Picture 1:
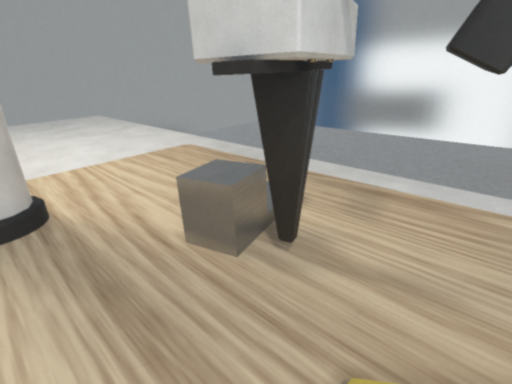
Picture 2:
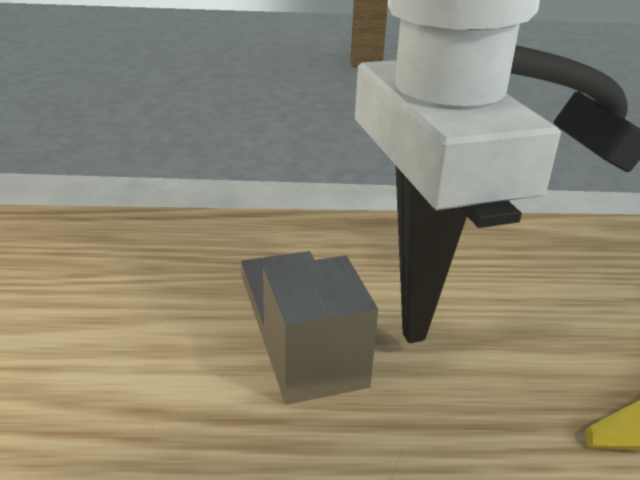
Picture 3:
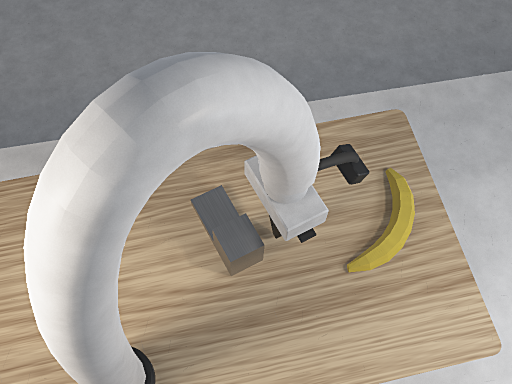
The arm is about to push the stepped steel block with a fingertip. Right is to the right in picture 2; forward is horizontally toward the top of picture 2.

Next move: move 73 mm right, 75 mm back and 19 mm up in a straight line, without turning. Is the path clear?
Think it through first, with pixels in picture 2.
Path of the gripper's tip: [413, 338] to [571, 409]
Height above the table: 15 mm to 34 mm
Nothing is in the way.
Answer: Yes
